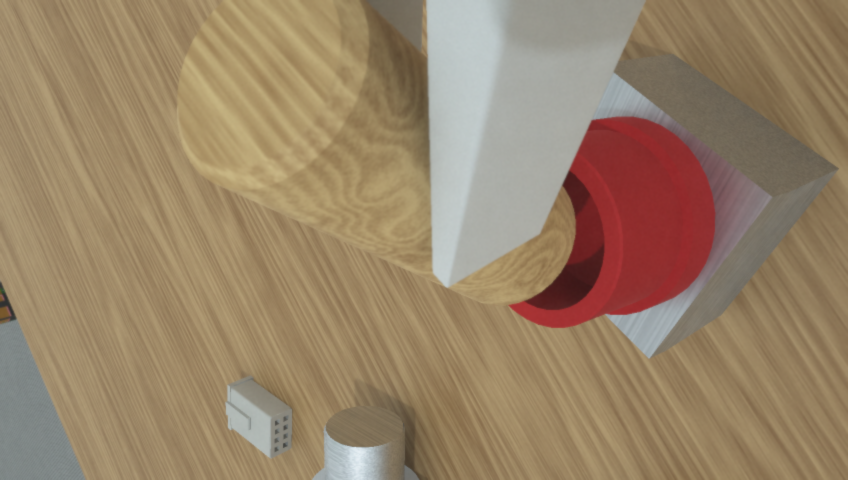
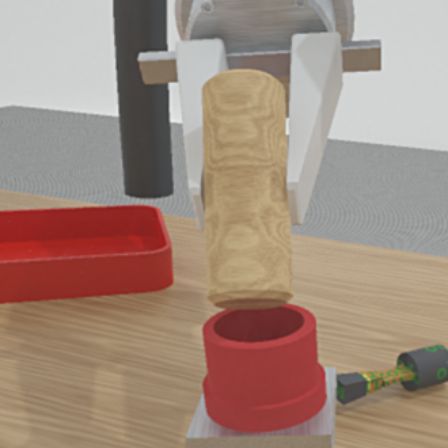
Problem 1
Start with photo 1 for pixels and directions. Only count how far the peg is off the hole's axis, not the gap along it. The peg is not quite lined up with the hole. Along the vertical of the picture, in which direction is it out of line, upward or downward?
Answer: Upward

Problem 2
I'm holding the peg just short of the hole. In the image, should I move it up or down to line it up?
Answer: down

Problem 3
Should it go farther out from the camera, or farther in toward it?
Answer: Farther in toward the camera, 1.5 mm.

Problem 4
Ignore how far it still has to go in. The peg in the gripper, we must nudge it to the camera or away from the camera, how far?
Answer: To the camera, 1.5 mm.

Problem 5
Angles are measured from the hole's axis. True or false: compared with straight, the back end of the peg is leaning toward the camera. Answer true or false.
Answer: true

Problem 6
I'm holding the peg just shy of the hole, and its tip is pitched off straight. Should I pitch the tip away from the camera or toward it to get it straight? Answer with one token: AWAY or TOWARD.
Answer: TOWARD

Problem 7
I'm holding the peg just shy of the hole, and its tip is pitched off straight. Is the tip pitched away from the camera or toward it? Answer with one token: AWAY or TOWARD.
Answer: AWAY

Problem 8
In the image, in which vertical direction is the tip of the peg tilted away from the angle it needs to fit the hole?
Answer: Down
